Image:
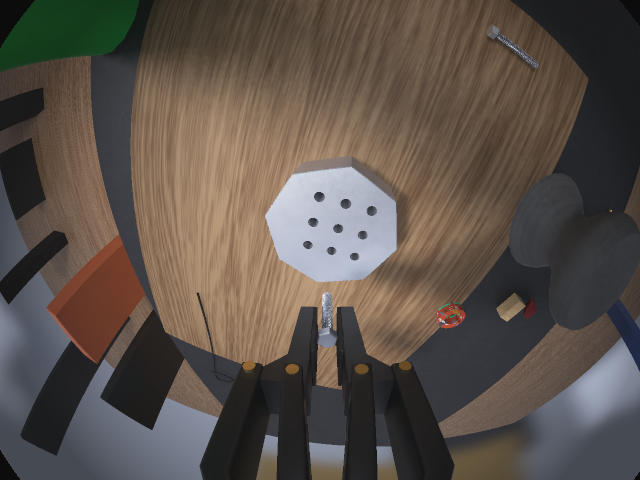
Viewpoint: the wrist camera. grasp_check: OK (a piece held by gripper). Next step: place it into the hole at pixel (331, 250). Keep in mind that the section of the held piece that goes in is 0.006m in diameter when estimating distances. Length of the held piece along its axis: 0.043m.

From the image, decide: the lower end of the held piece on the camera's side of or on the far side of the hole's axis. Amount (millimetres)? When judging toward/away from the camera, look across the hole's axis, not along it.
18.5 mm to the far side

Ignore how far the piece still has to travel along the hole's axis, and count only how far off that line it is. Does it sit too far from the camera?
Yes.

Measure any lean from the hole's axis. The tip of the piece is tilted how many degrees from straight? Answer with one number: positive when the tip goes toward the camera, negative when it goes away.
-15.8°

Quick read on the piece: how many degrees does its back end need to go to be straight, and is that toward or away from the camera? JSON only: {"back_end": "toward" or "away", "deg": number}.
{"back_end": "away", "deg": 15.8}

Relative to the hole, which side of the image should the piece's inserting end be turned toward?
Right

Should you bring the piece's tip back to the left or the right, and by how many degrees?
The right, 3.8°
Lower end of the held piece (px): (327, 296)
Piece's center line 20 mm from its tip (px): (327, 314)
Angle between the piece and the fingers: 0.0°
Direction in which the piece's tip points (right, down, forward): [0.00, -0.33, 0.95]
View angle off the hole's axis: 35.0°
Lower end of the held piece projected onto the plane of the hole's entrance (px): (330, 272)
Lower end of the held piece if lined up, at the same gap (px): (328, 273)
